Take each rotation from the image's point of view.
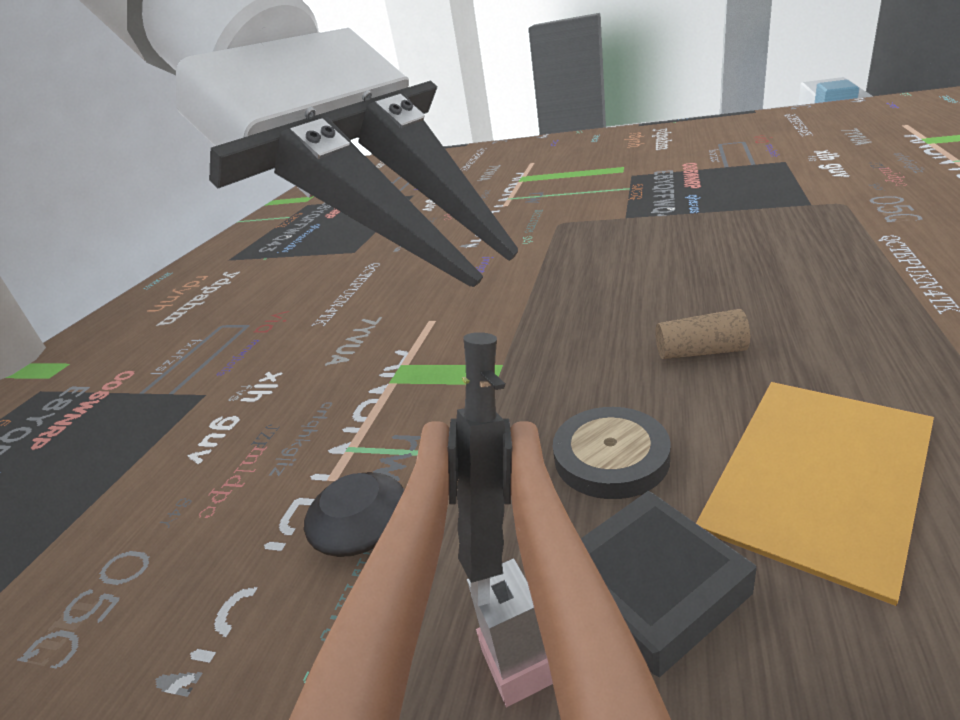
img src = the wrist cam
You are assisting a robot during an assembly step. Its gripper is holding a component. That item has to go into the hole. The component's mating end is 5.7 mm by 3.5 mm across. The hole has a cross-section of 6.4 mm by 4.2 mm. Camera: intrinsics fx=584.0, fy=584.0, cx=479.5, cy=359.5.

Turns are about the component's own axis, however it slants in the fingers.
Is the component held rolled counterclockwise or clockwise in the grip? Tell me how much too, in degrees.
Counterclockwise, 21°
